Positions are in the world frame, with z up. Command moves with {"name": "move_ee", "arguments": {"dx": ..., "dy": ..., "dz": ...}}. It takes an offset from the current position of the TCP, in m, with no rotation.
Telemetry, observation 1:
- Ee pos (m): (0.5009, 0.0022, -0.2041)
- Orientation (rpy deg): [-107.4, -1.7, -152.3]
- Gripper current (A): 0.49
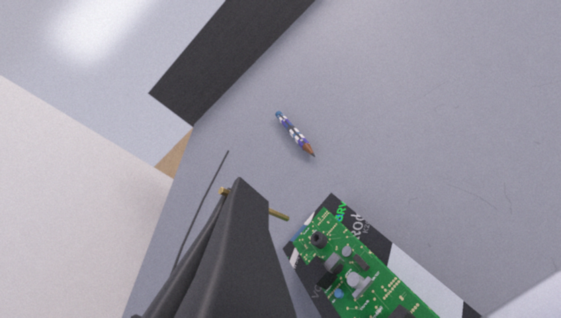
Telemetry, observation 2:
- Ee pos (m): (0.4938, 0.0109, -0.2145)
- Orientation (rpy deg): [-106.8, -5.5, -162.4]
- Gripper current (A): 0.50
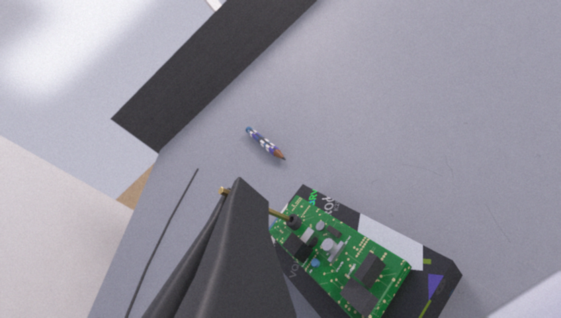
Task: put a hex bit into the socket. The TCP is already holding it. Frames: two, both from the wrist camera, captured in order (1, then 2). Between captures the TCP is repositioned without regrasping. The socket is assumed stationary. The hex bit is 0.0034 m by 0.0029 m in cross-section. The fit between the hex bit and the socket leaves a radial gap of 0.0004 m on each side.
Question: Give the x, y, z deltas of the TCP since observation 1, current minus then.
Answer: (-0.0071, 0.0087, -0.0104)

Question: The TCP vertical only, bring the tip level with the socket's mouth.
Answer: {"name": "move_ee", "arguments": {"dx": 0.0000, "dy": 0.0000, "dz": -0.0005}}

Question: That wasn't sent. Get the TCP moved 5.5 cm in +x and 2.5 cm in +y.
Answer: {"name": "move_ee", "arguments": {"dx": 0.0550, "dy": 0.0250, "dz": 0.0000}}
